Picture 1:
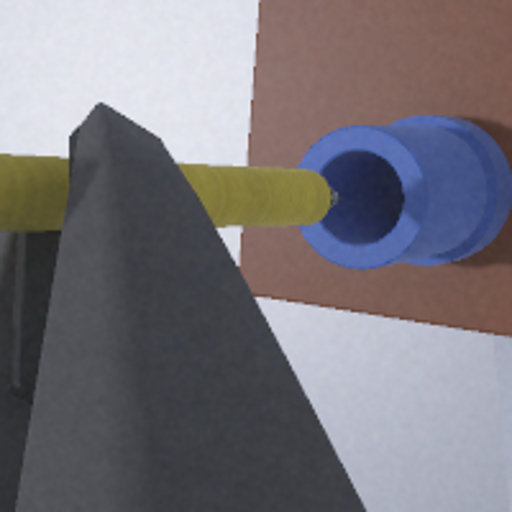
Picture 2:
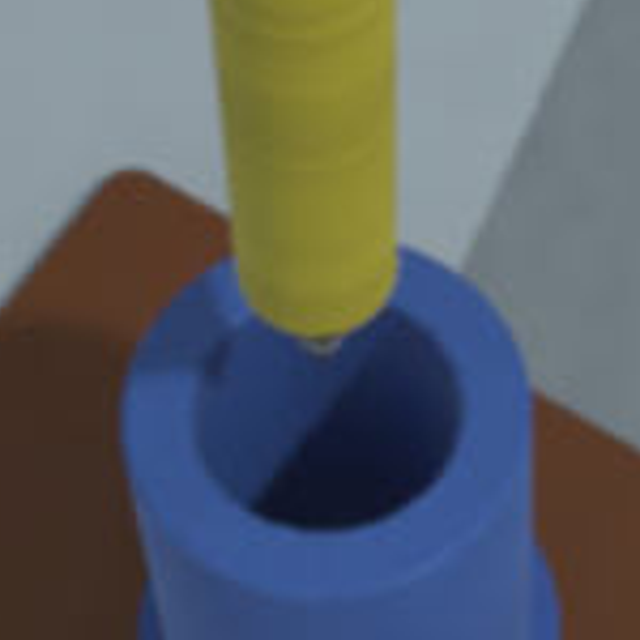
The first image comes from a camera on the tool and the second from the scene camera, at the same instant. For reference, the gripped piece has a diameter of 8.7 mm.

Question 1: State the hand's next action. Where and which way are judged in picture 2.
Tilt the gripped piece's back end 4° further from the camera, pivoting on its leading end. Then push it straight in.
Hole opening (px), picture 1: (357, 197)
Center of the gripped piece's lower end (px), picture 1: (339, 198)
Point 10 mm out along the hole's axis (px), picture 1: (334, 200)
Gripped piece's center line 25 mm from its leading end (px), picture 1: (264, 196)
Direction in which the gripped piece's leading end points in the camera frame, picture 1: [0.59, 0.00, 0.81]
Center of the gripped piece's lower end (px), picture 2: (321, 353)
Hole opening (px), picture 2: (325, 408)
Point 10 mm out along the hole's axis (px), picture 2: (317, 325)
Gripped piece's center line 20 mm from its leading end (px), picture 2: (312, 192)
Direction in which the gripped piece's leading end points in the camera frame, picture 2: [0.01, 0.41, 0.91]
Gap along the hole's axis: 7.4 mm
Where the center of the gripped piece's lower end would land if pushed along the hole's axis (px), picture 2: (327, 413)
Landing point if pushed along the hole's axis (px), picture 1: (356, 196)
